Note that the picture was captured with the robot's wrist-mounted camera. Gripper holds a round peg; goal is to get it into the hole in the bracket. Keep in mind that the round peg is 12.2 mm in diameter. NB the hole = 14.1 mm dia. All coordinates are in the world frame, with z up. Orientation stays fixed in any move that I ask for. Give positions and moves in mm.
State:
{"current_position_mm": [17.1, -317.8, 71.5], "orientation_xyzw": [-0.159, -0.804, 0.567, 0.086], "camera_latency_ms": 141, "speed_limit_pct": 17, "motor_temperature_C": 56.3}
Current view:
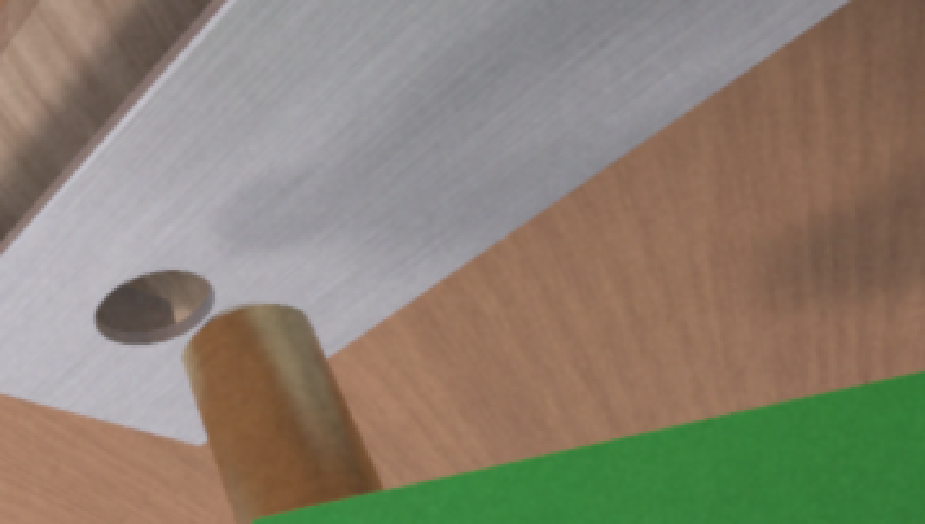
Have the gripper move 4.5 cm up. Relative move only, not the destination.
[0.0, 0.0, 45.0]
